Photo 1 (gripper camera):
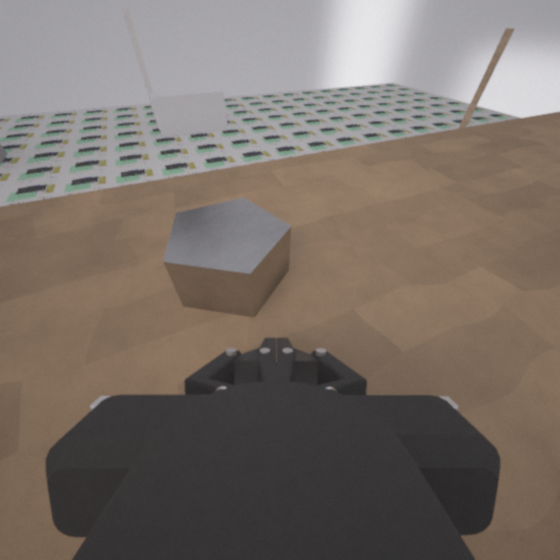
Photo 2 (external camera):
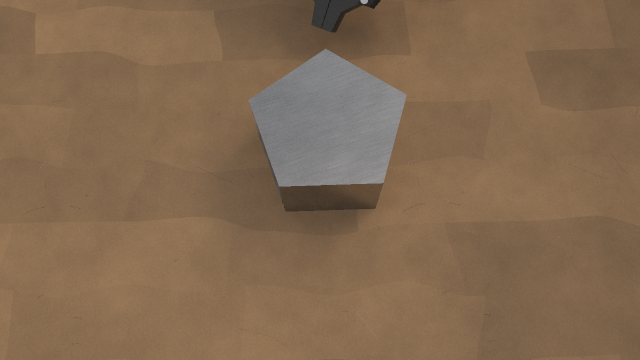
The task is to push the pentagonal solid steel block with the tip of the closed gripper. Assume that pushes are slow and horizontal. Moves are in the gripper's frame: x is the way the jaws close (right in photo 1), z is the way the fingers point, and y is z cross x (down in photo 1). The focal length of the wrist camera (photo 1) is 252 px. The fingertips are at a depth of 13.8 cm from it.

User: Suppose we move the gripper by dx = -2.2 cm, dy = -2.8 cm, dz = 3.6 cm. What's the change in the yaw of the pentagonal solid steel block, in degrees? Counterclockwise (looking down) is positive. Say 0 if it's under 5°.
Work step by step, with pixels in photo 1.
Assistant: The push goes from (276, 348) to (243, 286).
In photo 1, it goes mostly up.
The center of mass is at (230, 255). Projected to the push's height, it's at (231, 261).
The push's line passes through the center of mass.
Pushing up, through the center of mass, slides it with almost no turn.
Answer: 0

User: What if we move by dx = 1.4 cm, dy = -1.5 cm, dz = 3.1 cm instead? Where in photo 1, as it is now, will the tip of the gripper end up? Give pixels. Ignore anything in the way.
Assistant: (298, 307)

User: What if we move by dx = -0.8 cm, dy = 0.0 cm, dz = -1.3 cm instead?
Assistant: (260, 360)

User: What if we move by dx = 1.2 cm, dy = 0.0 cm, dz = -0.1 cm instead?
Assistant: (299, 349)
